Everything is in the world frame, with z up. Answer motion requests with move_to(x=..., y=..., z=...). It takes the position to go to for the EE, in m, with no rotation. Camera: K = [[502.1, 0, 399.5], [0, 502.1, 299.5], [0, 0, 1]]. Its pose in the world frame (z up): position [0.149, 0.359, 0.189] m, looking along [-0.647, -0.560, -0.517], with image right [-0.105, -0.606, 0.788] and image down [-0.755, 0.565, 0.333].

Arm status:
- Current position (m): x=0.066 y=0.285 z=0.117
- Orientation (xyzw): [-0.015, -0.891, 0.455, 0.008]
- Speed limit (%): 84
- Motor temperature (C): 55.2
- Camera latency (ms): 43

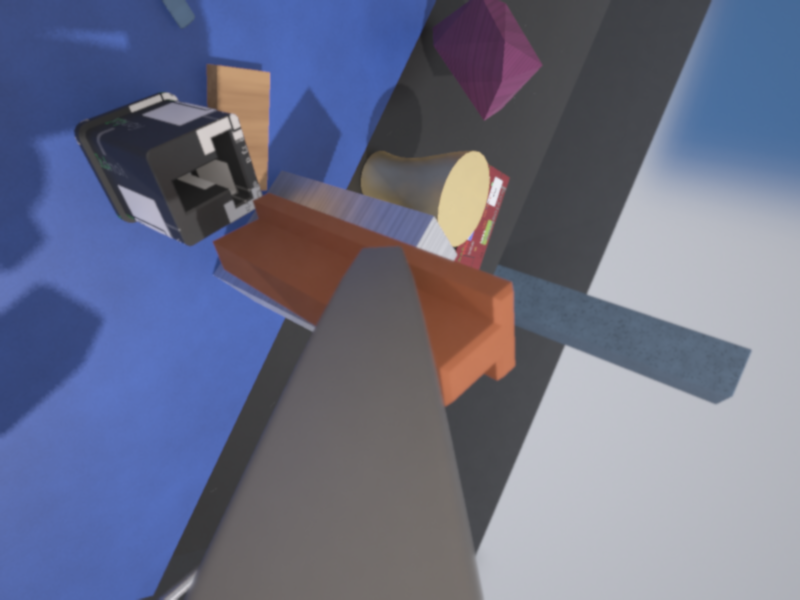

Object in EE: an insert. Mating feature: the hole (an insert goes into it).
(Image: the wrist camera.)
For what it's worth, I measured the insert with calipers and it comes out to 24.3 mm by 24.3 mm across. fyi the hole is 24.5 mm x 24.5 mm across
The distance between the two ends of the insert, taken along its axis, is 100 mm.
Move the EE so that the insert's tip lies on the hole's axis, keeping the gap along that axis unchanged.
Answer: move_to(x=0.085, y=0.284, z=0.117)
